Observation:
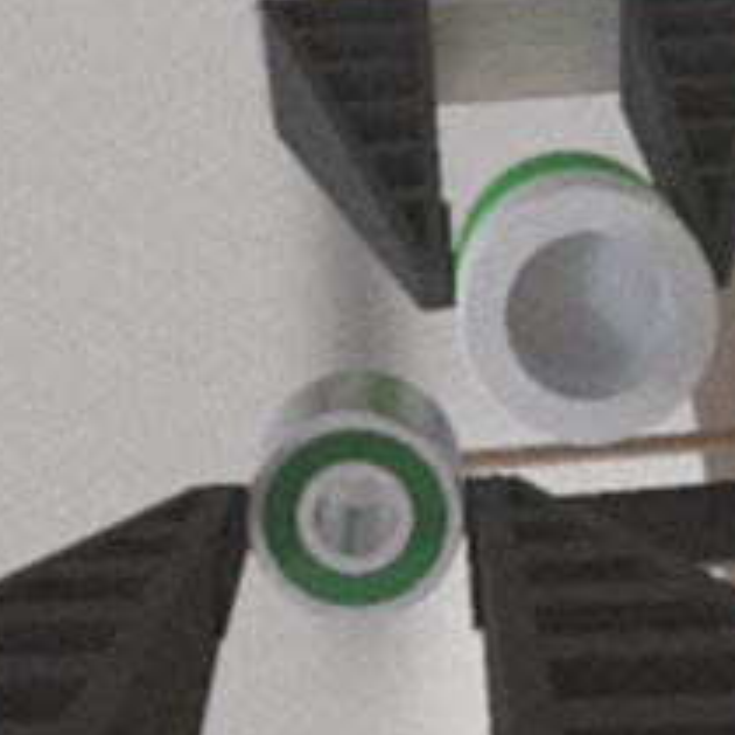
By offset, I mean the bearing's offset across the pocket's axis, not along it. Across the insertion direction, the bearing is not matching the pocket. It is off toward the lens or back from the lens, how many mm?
Back from the lens, 2.8 mm.

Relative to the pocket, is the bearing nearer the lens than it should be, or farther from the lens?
Farther

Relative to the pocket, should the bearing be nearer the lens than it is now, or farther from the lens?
Nearer

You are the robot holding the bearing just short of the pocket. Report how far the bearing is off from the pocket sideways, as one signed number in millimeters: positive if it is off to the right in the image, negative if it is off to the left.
-28.8 mm

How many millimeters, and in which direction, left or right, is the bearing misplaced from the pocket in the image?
28.8 mm, left

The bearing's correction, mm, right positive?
28.8 mm
